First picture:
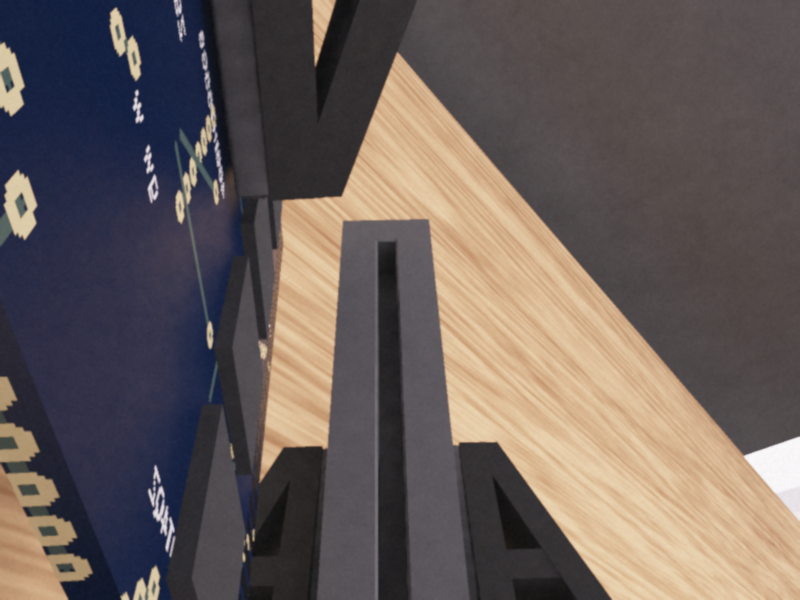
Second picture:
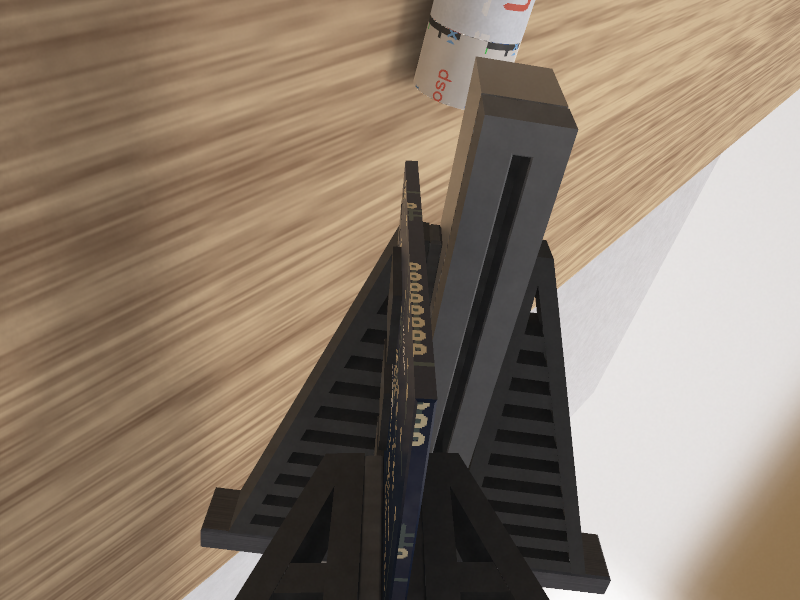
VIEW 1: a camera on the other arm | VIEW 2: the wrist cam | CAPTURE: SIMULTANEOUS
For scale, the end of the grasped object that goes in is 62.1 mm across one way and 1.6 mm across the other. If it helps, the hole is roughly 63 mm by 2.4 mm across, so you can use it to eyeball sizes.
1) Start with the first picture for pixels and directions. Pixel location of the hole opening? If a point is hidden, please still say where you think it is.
(390, 429)
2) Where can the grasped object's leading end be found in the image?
(256, 424)
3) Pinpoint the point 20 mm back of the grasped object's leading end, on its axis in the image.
(230, 237)
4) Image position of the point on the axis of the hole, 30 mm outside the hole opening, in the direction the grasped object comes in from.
(382, 152)
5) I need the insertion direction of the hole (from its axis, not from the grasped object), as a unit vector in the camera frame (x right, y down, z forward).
[0.01, 0.75, 0.66]
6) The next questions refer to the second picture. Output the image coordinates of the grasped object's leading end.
(392, 351)
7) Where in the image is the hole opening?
(471, 339)
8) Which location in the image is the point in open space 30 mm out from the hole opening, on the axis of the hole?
(482, 499)
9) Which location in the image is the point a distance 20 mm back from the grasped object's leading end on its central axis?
(392, 445)
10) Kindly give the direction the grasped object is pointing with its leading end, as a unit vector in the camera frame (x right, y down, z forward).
[-0.01, -0.55, 0.84]
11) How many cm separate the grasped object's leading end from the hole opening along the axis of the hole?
0.34 cm
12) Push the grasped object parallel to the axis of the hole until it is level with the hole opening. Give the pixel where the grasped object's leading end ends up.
(393, 336)
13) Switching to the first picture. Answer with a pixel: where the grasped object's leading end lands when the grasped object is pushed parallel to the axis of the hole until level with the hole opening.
(262, 447)
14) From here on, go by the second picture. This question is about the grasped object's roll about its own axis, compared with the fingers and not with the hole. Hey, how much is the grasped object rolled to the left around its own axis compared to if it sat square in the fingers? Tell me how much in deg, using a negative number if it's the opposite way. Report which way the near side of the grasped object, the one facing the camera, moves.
-5
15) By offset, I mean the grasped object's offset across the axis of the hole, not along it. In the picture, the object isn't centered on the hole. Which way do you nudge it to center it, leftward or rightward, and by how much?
Rightward, 12.3 mm
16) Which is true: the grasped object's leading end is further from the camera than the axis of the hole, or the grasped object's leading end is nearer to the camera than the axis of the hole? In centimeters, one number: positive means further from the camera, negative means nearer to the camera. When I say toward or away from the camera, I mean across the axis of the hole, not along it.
-0.04
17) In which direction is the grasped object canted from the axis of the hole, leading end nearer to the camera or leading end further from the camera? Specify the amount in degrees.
4° further
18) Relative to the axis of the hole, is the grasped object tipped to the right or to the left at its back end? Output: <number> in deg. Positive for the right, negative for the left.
3
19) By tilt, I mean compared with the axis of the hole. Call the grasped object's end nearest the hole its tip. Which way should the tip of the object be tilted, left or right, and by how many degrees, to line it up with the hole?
Right, 3 degrees
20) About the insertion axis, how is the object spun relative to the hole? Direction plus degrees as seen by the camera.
CCW 3°
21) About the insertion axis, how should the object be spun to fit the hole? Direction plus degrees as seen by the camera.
CW 3°
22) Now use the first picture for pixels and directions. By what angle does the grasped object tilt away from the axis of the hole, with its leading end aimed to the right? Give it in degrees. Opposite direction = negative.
-3
